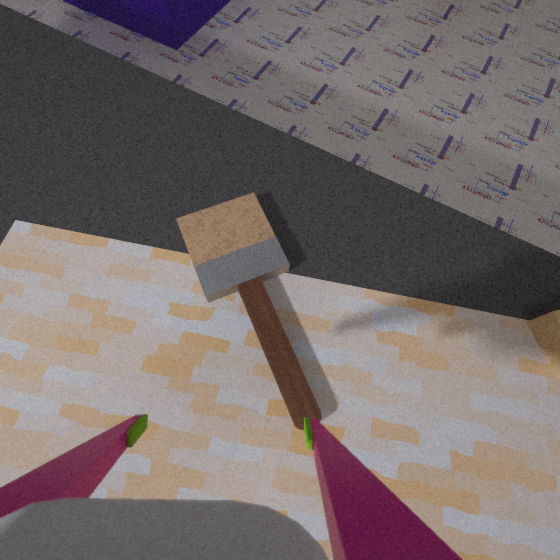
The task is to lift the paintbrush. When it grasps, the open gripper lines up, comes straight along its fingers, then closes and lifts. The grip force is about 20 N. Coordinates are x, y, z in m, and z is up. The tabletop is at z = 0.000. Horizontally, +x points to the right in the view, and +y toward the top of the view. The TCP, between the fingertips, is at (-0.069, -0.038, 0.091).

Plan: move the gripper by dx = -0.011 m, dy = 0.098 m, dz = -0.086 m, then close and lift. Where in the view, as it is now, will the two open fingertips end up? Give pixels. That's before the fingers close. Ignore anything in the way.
(191, 279) and (276, 281)

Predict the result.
It's held firmly, and lifts cleanly.

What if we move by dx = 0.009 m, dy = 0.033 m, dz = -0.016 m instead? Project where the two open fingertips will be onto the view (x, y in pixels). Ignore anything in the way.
(188, 347) and (317, 350)

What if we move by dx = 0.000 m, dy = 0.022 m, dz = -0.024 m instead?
(171, 373) and (298, 375)

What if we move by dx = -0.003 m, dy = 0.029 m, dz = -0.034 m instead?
(171, 361) and (290, 364)

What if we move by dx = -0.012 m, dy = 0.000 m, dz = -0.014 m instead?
(131, 421) and (274, 423)

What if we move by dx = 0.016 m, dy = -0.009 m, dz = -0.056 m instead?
(210, 438) and (325, 441)

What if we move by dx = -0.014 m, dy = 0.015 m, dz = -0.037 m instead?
(149, 390) and (270, 392)

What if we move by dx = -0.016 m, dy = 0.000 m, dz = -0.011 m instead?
(118, 420) and (264, 423)

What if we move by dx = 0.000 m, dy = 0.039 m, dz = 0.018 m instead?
(147, 314) and (305, 318)
